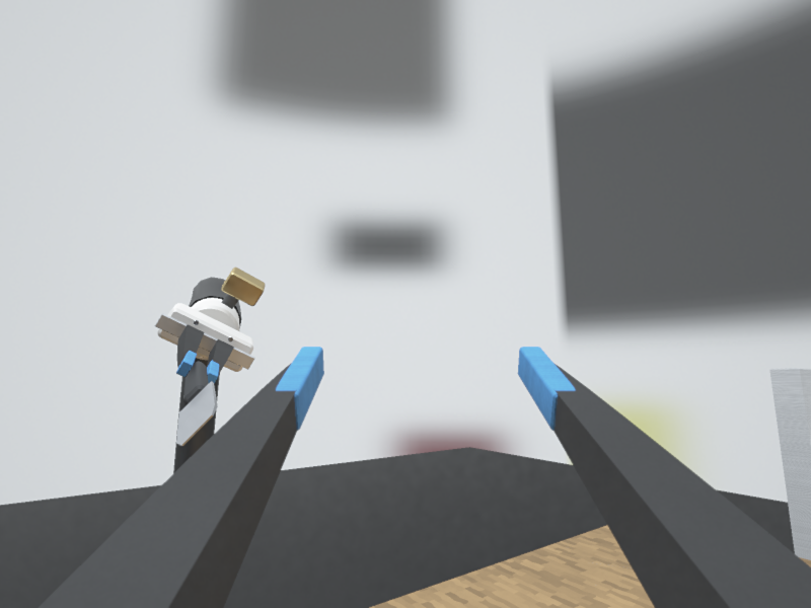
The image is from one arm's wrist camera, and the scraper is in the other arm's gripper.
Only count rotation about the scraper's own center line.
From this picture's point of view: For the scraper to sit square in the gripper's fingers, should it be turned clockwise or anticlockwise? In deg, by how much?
16 degrees anticlockwise
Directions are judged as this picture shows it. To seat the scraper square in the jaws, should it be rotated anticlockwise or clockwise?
anticlockwise
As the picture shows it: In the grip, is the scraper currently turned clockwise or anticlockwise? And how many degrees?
16 degrees clockwise
